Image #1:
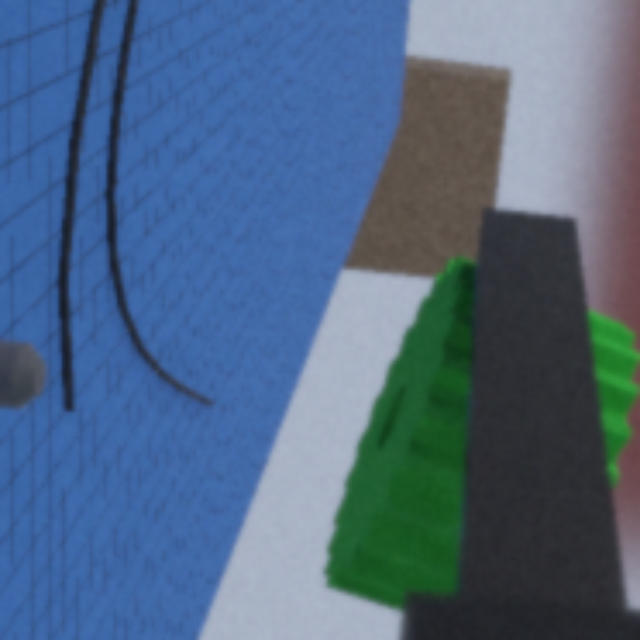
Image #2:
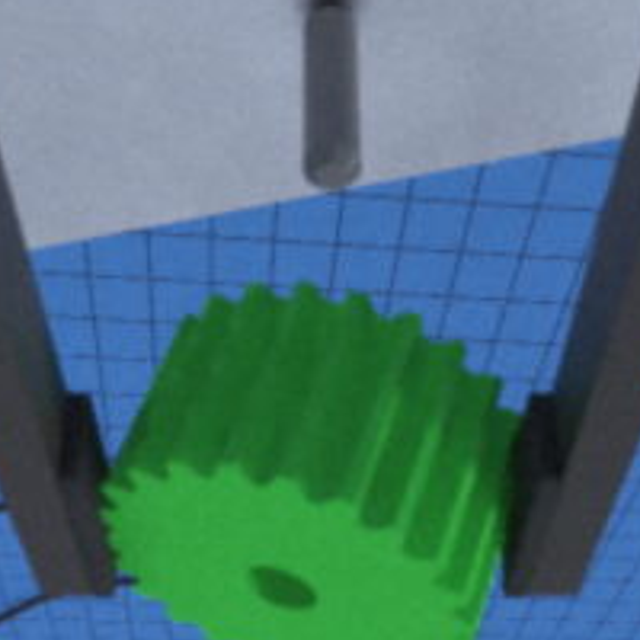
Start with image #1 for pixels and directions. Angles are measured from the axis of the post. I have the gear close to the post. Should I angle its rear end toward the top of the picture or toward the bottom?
Top

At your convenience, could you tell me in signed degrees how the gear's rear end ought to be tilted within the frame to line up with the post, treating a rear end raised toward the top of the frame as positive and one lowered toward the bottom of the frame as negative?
+15°

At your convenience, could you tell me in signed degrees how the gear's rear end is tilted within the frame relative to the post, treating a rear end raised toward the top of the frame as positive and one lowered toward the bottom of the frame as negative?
-15°

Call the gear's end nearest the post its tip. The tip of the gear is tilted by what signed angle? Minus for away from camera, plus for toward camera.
+11°

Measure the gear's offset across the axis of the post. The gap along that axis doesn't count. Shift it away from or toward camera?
Away

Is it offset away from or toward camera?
Toward
